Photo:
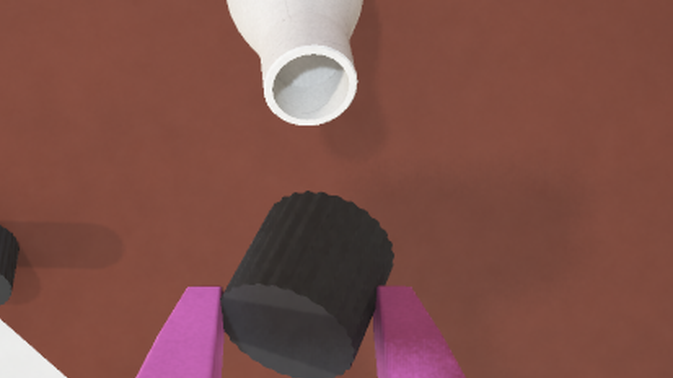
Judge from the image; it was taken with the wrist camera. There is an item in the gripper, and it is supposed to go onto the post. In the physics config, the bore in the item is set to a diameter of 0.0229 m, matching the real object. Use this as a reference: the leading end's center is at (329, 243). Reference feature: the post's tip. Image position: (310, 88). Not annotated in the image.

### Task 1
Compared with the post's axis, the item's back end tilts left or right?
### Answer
Left
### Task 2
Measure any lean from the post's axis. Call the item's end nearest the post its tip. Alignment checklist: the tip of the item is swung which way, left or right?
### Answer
right
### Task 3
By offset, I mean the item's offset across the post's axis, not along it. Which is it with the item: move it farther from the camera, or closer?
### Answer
Move it closer to the camera, 4 mm.
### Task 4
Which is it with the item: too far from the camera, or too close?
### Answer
Too far from the camera, 4 mm.
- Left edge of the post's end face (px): (266, 96)
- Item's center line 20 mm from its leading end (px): (292, 318)
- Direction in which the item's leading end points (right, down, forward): [0.36, -0.75, 0.55]
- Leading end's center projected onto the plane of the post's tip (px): (307, 102)
